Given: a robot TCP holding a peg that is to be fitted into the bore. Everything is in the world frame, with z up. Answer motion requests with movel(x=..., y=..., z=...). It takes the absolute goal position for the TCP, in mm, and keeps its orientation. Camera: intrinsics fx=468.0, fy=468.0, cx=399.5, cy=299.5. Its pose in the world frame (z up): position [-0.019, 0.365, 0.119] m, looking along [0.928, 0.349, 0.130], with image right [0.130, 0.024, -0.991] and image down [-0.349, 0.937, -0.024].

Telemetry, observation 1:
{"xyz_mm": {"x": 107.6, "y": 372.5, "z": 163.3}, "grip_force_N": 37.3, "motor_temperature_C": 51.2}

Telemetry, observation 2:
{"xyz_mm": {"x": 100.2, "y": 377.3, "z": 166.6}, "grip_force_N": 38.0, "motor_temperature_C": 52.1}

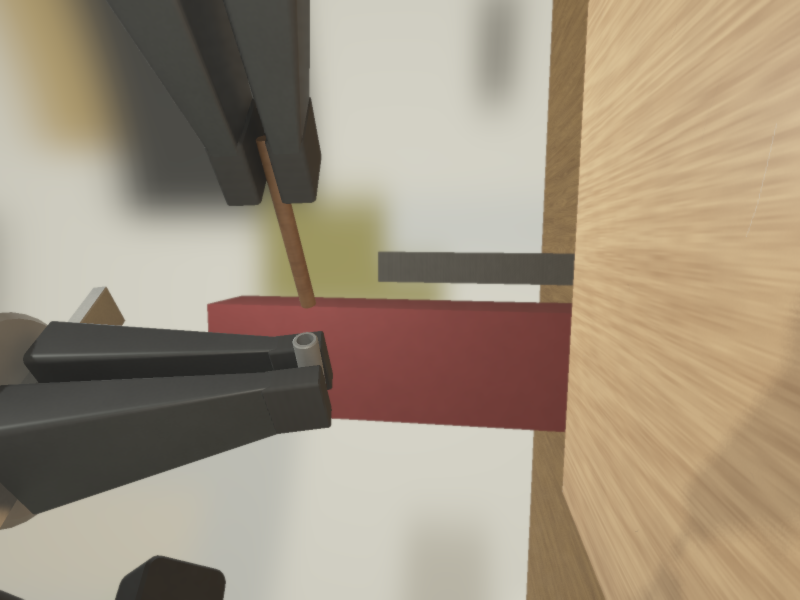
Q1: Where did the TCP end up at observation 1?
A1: {"x": 107.6, "y": 372.5, "z": 163.3}

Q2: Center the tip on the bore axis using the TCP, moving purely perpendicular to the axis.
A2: movel(x=91.3, y=379.9, z=166.1)

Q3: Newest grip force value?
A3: 38.0 N
